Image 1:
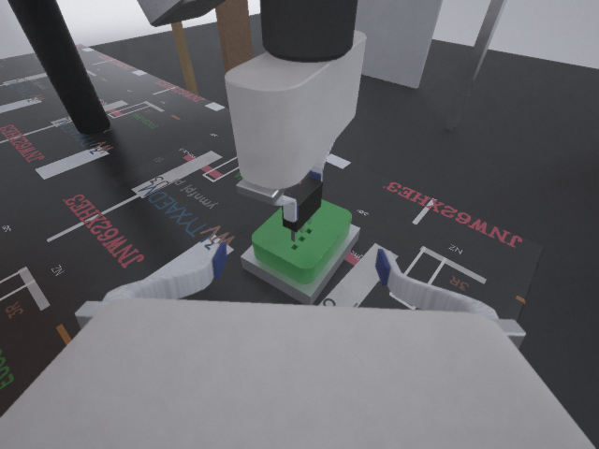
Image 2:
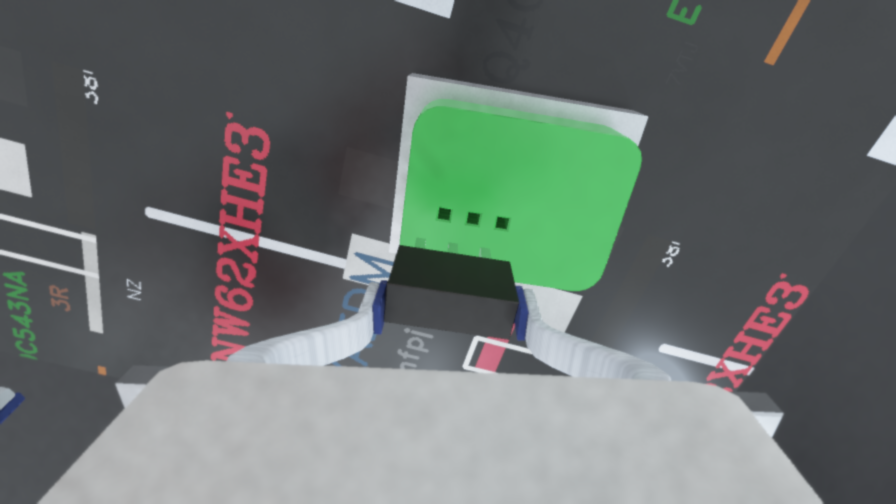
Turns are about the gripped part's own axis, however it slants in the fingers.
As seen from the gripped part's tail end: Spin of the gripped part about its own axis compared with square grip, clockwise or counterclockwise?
Clockwise
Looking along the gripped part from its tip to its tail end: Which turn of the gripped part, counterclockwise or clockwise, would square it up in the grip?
Clockwise
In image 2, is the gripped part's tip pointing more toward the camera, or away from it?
Away
